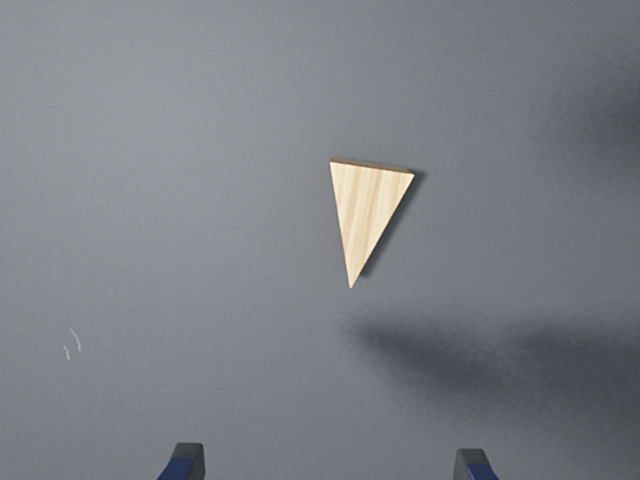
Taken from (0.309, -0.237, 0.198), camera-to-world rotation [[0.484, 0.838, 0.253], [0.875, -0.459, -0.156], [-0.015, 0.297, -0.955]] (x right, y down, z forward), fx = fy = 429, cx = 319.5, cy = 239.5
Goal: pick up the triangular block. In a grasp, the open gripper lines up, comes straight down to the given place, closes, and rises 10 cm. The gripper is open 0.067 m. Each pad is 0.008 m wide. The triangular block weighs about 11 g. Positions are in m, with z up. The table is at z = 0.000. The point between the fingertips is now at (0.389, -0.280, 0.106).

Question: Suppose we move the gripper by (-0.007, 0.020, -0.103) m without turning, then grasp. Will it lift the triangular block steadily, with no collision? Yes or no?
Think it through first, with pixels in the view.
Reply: Open fingertips: (288, 266) and (426, 268)
Their height above the table: 0.003 m
Way in: clear.
The fingers overlap it by 0.017 m from their tips.
Width at the pads: 0.005 m
Once gripped, the pads press on it about 20° from head-on.
Weight: about 11 g
Center of mass: (362, 206), 0.032 m horizontally from the middle of where it's gripped
The pads can hold that.
Answer: Yes

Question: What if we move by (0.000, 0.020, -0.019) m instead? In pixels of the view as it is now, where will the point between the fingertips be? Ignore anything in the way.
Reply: (386, 386)
